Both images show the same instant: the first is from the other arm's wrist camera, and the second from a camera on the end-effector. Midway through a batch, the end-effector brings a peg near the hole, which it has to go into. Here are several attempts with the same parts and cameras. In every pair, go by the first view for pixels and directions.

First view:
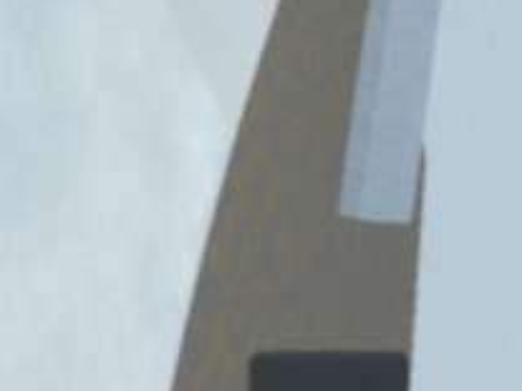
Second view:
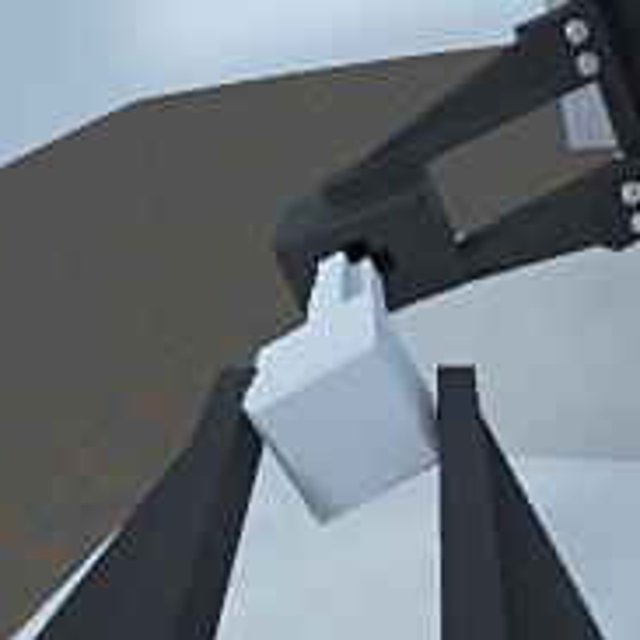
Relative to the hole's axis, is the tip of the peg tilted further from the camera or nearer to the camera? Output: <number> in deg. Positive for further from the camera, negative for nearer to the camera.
+8
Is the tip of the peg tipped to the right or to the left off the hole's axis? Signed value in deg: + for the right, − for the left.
-7
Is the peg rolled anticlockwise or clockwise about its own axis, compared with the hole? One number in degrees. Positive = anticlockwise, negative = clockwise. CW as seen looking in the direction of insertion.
+7
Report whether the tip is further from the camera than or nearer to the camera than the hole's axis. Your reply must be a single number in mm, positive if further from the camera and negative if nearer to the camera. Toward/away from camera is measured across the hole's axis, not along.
-1
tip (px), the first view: [374, 217]
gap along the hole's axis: 23 mm

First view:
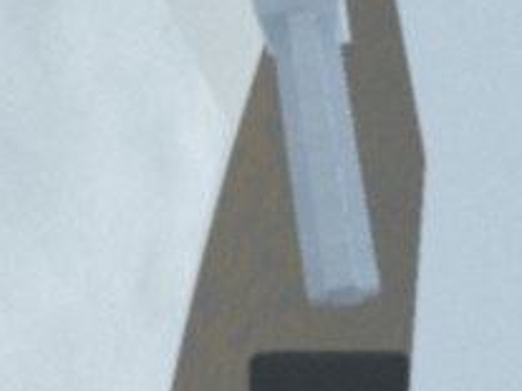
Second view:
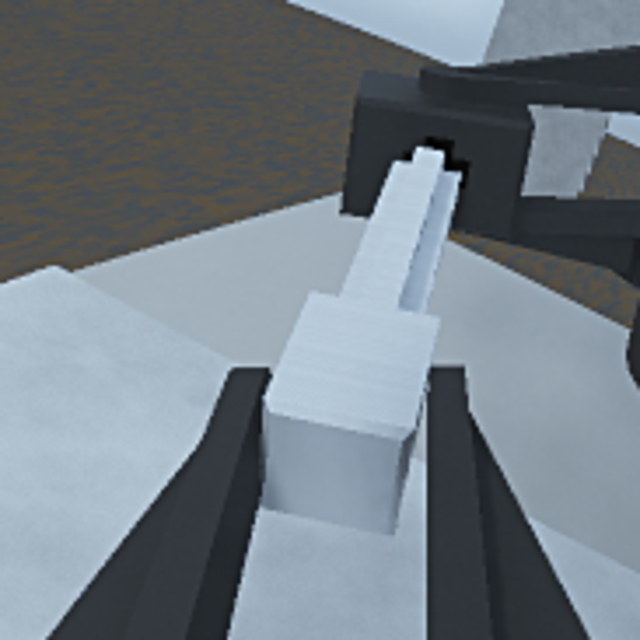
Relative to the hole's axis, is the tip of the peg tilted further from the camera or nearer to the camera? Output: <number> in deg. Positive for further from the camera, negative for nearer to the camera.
-7
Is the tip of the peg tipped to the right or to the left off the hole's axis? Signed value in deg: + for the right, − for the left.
+9
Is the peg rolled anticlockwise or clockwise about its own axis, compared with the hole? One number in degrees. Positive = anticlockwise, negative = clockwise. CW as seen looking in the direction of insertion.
-1
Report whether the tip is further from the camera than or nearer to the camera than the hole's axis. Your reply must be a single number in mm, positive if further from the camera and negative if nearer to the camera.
+2
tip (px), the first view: [344, 296]
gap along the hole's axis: 10 mm
